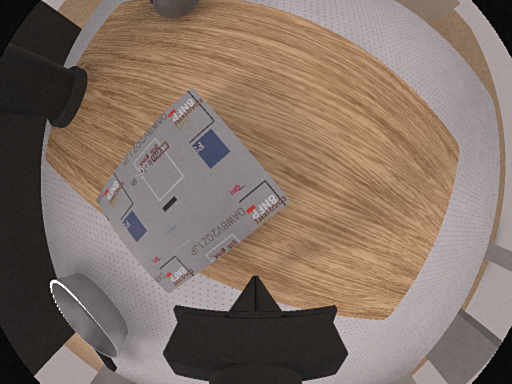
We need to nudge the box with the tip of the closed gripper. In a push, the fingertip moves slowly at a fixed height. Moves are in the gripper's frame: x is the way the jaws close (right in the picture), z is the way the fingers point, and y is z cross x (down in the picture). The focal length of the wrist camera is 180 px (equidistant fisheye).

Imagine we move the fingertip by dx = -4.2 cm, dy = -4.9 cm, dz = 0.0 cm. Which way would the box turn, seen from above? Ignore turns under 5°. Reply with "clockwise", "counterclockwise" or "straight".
straight

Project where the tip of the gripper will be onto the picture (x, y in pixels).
[204, 227]
